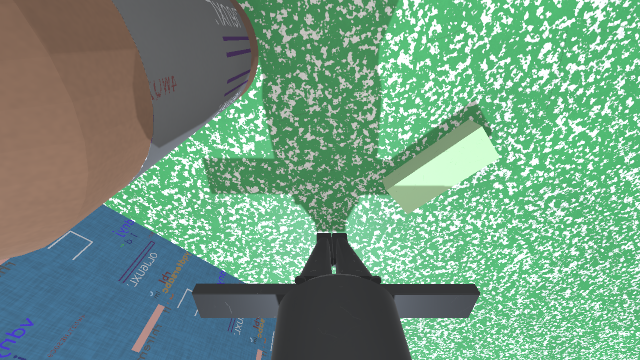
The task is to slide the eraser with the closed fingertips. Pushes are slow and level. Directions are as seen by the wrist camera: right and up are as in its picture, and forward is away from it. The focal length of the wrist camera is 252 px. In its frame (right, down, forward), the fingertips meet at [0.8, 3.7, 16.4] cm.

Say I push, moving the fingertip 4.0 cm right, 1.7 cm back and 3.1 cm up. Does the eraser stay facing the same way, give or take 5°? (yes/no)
yes

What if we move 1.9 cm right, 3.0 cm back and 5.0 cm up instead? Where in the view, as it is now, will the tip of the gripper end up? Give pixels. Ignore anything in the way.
[370, 155]
